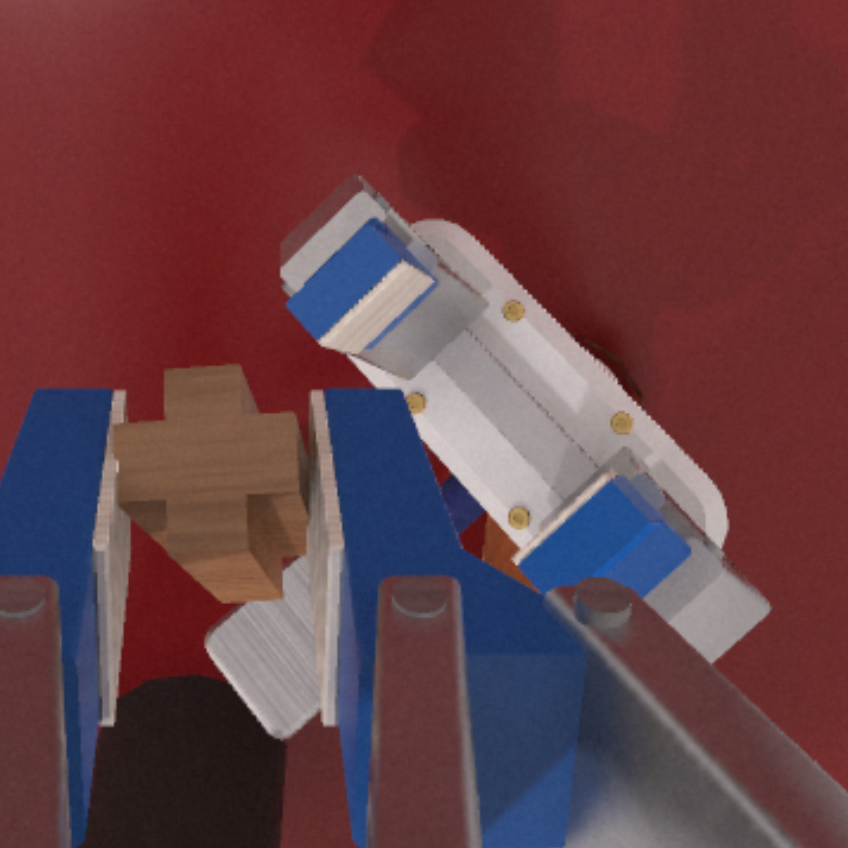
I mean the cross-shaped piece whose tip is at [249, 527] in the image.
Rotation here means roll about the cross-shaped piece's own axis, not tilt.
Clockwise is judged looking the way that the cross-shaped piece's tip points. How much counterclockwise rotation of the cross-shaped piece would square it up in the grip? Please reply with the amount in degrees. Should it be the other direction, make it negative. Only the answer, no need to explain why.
-2
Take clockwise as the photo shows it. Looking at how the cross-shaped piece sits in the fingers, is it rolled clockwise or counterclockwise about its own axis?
Counterclockwise
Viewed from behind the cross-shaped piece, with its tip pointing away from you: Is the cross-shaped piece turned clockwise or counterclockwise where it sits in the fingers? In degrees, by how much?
Counterclockwise, 2°
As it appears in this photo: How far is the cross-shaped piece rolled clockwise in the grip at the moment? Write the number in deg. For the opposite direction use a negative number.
-2
